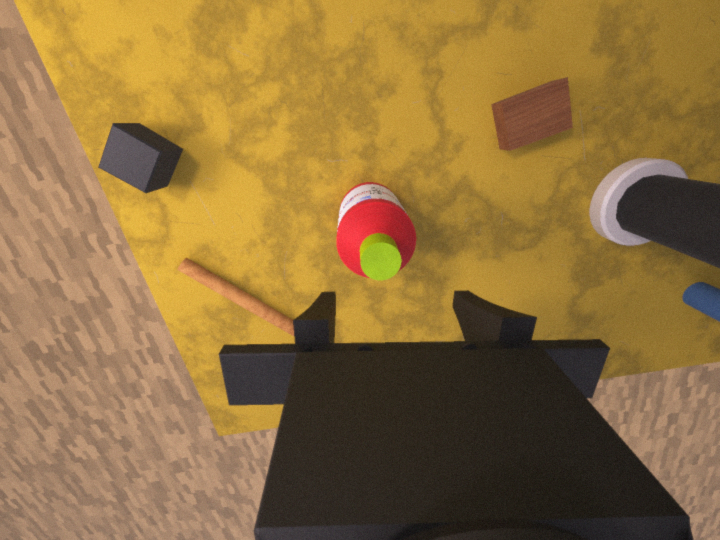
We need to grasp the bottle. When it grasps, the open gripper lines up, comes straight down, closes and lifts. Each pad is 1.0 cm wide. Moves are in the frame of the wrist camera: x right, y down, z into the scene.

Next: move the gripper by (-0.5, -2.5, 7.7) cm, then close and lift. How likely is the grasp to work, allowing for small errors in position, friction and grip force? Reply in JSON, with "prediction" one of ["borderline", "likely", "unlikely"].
{"prediction": "likely"}

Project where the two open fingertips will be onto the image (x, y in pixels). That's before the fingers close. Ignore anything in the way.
(336, 255) and (417, 255)

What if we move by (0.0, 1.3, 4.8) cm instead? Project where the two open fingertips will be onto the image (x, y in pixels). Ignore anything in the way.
(341, 313) and (432, 312)

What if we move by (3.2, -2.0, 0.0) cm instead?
(400, 258) and (517, 257)
